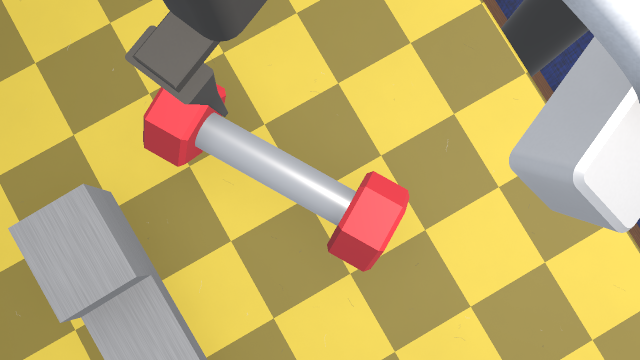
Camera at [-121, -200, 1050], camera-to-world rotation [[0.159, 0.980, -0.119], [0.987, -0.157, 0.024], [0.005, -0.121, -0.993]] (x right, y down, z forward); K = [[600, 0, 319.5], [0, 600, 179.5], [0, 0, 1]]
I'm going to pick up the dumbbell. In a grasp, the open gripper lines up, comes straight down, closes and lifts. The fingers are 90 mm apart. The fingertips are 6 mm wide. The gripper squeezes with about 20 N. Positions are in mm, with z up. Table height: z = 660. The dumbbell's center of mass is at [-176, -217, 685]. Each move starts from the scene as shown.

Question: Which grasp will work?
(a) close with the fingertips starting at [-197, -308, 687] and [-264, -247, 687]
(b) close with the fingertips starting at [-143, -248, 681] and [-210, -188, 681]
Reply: (b)
